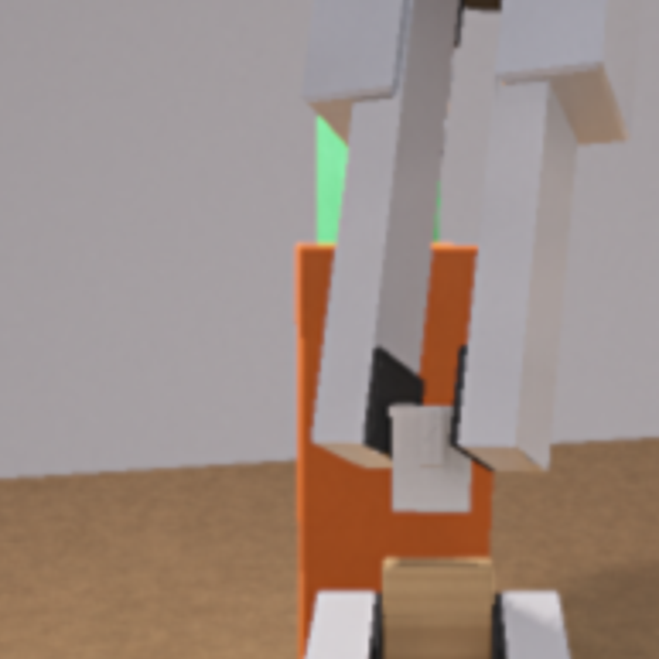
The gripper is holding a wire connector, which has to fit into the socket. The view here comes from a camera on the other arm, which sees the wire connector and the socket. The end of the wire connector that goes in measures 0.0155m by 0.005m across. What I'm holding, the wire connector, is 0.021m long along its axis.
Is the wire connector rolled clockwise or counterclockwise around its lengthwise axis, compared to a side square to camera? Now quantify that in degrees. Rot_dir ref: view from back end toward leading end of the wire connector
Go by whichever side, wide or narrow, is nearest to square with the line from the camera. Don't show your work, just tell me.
Clockwise, 5°
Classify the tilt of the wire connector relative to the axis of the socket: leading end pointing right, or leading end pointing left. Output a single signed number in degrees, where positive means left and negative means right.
0
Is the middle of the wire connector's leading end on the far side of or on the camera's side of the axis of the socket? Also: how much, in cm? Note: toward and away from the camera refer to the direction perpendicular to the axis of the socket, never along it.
Can't tell exactly from this view: probably between 0.50 cm to the camera's side and 1.10 cm to the far side. I'd look again from closer, or from another side.
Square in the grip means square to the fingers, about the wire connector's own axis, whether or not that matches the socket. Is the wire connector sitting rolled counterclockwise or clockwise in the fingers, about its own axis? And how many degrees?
Counterclockwise, 17°
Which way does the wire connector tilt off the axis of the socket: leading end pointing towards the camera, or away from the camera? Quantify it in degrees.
Away, 2°
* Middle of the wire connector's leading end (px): [431, 509]
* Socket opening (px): [437, 563]
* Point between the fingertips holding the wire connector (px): [431, 458]
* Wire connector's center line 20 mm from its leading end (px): [432, 412]
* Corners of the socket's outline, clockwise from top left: [398, 561], [477, 561], [478, 566], [397, 566]
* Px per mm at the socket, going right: 4.9
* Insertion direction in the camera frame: [0.00, 0.99, 0.13]
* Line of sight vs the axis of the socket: 79°
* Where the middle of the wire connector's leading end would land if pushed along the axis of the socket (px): [431, 559]
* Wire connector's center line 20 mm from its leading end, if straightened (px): [431, 411]
